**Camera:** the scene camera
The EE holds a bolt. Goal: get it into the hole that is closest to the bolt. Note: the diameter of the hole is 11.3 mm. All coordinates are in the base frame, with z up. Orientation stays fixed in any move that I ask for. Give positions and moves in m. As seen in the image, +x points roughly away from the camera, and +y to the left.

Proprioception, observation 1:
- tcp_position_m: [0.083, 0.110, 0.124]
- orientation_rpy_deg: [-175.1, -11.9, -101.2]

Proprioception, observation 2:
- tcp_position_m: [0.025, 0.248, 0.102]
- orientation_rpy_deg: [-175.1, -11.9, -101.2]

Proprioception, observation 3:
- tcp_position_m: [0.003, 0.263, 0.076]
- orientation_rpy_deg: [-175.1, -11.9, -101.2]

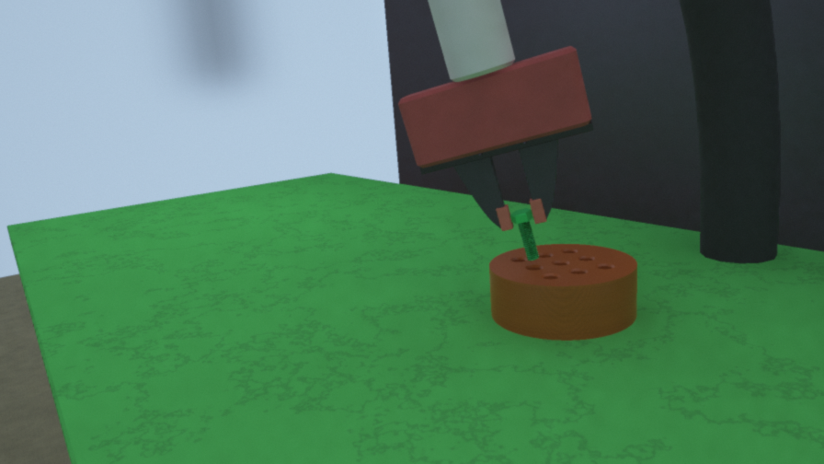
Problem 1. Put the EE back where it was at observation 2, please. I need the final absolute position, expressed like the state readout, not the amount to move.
[0.025, 0.248, 0.102]
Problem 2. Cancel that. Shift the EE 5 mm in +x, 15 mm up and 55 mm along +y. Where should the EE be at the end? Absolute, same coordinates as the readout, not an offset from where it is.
[0.008, 0.318, 0.091]
